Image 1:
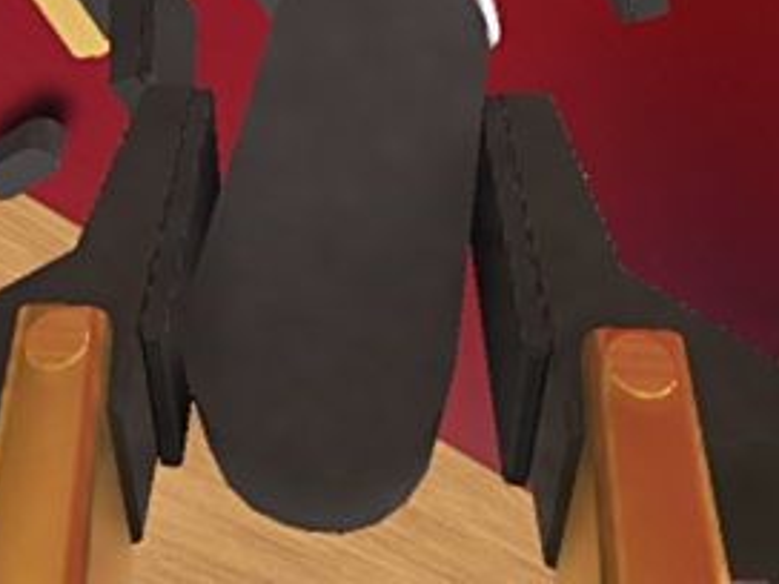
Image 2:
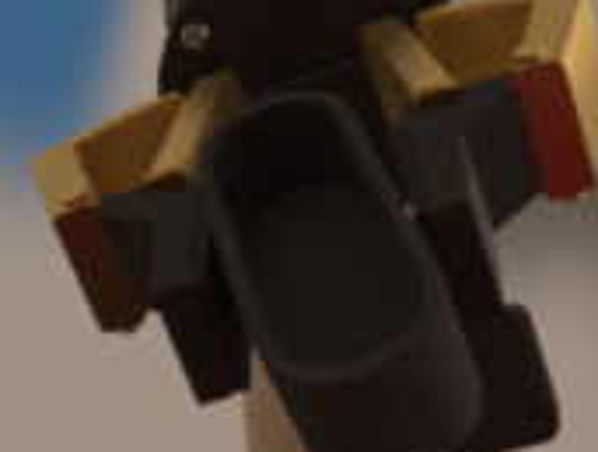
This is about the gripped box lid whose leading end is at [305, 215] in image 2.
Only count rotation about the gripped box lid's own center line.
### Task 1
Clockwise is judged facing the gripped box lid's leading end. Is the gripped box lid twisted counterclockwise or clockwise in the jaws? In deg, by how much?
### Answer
counterclockwise, 10°
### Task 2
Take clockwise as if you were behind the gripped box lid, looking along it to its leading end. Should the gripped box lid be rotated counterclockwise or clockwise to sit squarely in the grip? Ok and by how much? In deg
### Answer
counterclockwise, 10°
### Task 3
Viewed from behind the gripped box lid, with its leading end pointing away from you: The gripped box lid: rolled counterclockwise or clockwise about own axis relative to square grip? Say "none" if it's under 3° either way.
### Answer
clockwise
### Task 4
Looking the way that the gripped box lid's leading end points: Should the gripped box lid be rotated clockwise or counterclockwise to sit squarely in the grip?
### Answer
counterclockwise
